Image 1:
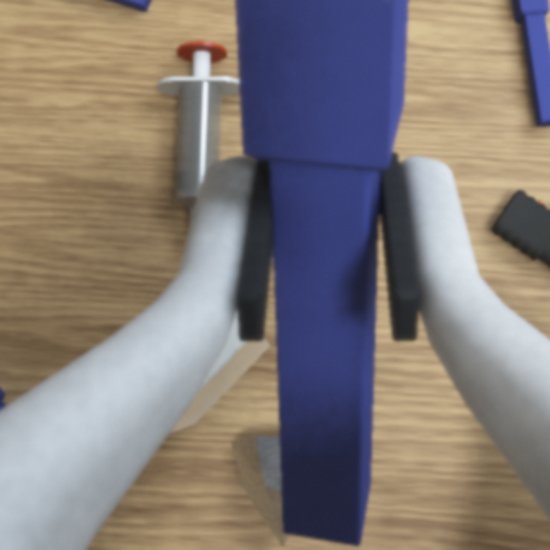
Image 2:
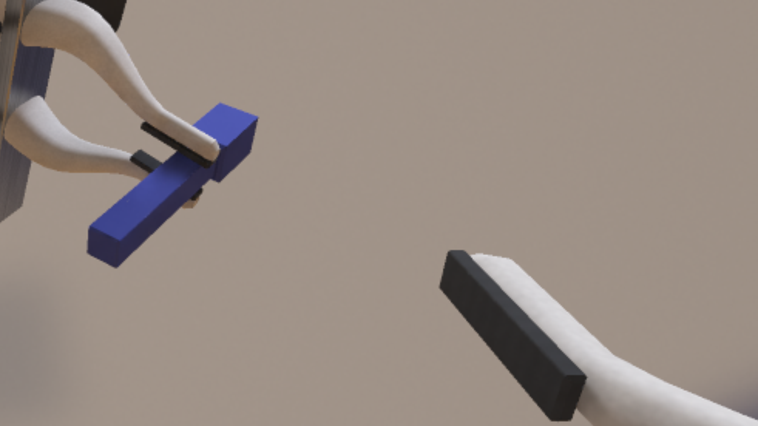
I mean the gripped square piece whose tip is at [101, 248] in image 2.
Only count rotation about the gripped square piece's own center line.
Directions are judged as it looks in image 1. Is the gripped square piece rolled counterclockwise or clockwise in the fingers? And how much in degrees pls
11° clockwise

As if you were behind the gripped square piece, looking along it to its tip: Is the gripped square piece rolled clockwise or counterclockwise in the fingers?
Clockwise
